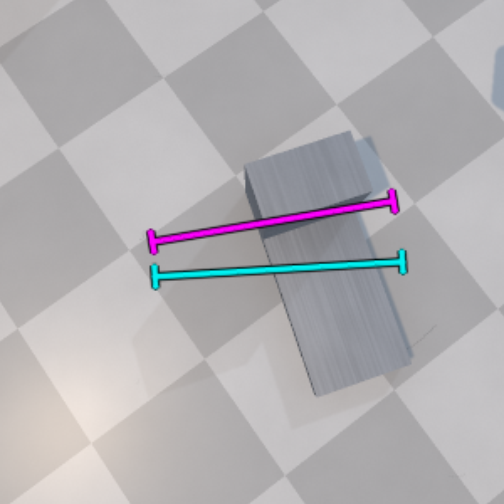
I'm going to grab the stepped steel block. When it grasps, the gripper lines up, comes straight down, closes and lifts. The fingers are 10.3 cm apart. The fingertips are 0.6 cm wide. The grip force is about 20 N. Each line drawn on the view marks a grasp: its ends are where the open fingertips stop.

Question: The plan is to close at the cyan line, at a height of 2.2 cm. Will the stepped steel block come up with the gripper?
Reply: No
